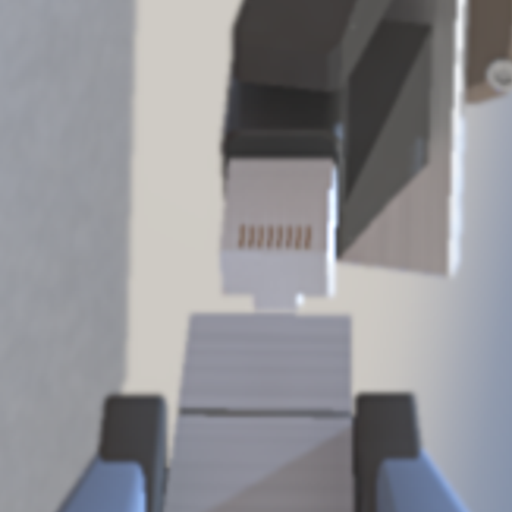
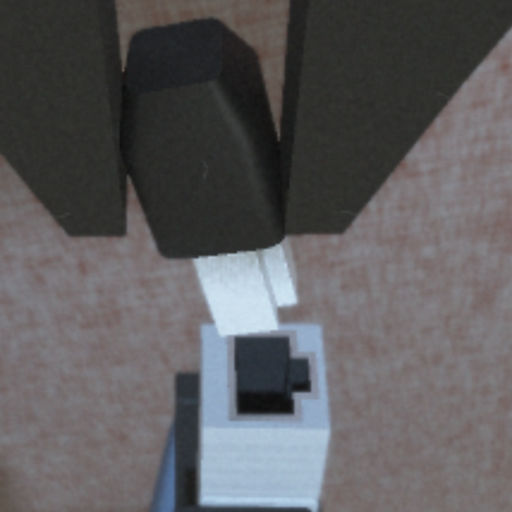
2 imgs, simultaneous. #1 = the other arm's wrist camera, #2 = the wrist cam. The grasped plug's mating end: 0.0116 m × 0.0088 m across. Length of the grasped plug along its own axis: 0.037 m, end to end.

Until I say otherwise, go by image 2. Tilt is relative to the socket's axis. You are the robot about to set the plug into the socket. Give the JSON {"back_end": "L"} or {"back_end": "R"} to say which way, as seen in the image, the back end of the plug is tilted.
{"back_end": "L"}
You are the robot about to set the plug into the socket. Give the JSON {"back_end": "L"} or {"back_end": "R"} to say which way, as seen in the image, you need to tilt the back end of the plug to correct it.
{"back_end": "R"}
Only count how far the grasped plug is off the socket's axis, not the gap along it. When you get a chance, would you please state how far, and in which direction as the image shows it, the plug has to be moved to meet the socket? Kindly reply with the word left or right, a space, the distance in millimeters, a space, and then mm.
right 2 mm
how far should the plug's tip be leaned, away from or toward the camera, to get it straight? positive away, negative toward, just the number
-3°
